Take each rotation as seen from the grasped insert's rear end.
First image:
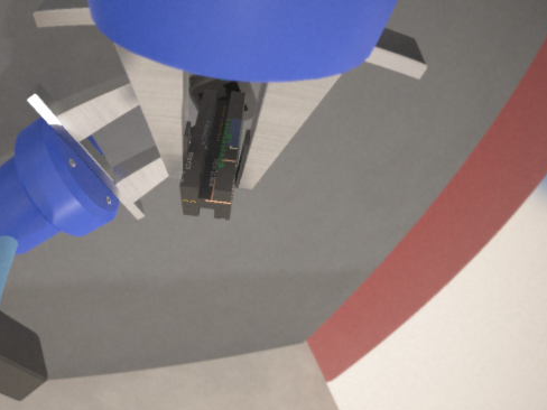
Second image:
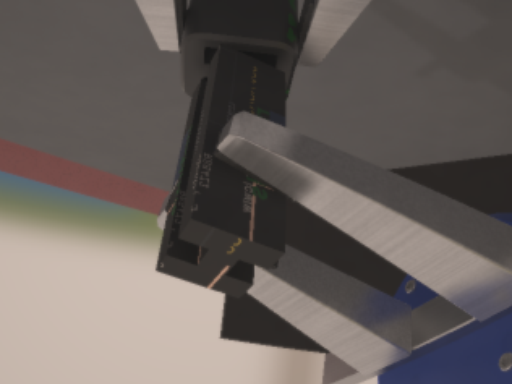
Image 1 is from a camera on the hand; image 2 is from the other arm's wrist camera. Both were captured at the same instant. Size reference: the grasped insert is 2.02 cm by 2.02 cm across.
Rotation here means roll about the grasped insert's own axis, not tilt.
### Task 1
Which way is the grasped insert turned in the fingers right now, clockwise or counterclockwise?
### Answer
Counterclockwise
